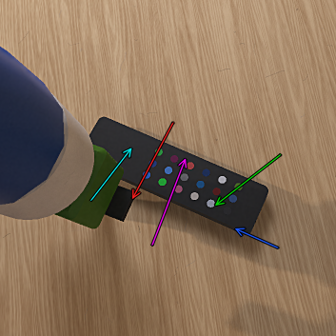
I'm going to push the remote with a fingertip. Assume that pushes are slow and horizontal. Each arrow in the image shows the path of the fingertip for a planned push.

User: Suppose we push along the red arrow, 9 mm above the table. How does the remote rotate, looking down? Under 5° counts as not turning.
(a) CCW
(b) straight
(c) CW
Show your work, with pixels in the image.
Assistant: The push goes from [173, 122] to [132, 197].
In the image, it goes mostly down.
The center of mass is at [174, 175].
The push's line passes left of the center of mass.
Pushing down, left of the center of mass, turns it counterclockwise.
Answer: a
